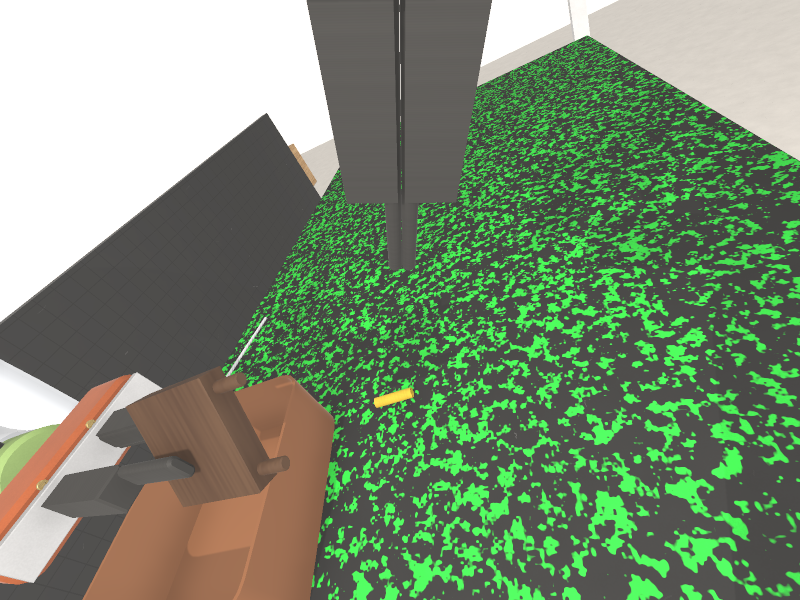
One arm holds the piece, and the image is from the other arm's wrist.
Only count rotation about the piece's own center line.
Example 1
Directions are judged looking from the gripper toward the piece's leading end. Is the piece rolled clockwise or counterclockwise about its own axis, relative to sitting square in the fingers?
Counterclockwise

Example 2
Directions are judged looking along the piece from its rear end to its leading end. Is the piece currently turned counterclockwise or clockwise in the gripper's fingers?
Counterclockwise

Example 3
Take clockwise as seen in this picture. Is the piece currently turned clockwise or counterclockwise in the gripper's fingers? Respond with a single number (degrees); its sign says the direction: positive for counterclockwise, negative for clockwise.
-28

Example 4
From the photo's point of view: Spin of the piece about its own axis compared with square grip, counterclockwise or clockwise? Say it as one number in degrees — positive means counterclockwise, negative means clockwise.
-28
